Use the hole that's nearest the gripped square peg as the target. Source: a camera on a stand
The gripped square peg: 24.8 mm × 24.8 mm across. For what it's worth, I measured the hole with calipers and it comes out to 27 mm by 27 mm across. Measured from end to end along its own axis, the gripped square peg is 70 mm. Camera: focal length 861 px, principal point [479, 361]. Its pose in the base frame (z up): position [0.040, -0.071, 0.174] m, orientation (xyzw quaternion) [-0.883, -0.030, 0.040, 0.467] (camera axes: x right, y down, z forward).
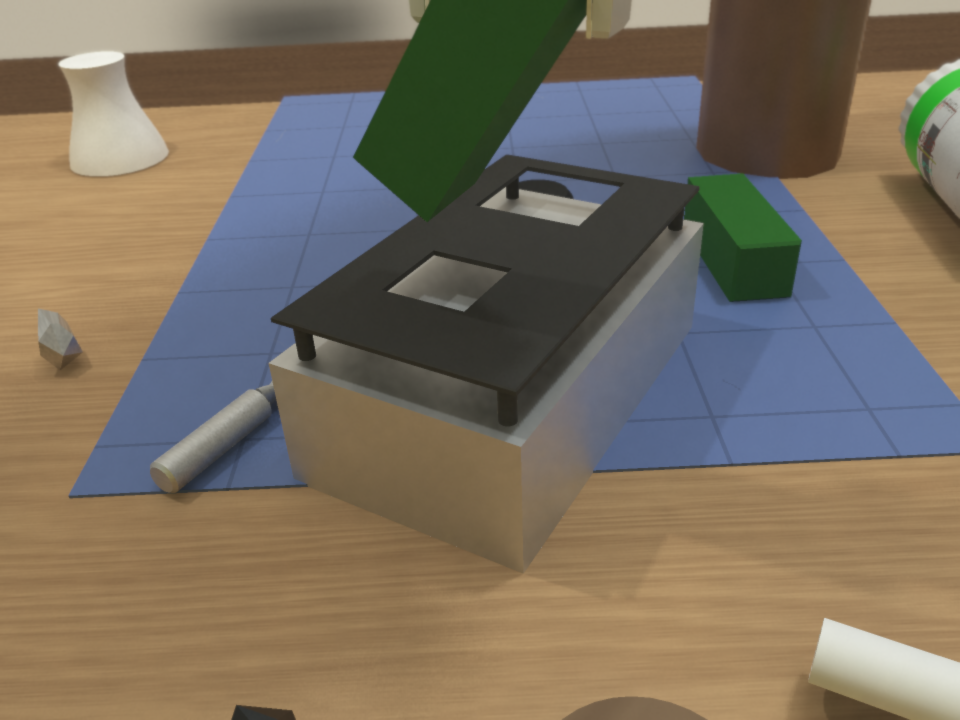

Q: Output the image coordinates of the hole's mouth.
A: [447, 279]
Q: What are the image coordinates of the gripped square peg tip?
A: [414, 174]
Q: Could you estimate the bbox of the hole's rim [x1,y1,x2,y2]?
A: [381, 250, 512, 311]
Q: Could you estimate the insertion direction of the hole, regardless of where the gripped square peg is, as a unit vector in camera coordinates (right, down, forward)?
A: [0.04, 0.83, 0.56]
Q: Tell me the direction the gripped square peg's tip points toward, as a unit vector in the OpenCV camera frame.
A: [-0.45, 0.53, 0.72]
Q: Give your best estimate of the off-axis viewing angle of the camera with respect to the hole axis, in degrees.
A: 62°
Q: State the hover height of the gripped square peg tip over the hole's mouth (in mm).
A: 33 mm
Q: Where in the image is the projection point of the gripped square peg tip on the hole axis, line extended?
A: [440, 169]
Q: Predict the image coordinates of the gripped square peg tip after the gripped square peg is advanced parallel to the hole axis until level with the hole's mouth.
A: [424, 284]
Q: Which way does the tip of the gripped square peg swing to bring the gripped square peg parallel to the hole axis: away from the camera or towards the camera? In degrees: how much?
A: towards, 22°
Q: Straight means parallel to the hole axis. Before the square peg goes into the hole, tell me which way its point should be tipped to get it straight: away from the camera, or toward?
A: Toward
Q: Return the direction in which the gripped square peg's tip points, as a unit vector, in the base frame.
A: [-0.51, 0.25, -0.82]
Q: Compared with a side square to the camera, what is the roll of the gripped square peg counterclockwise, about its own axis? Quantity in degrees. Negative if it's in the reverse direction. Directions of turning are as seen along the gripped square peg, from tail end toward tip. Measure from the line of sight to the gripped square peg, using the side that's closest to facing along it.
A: -15
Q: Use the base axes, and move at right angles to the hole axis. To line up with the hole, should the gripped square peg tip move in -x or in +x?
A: +x
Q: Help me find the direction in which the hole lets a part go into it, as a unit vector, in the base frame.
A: [0.00, 0.00, -1.00]
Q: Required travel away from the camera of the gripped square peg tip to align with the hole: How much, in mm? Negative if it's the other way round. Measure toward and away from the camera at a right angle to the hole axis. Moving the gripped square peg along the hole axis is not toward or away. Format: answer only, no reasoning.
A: +2
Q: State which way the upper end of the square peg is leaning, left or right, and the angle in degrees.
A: Right, 28 degrees
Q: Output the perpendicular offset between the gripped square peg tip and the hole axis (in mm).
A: 7 mm
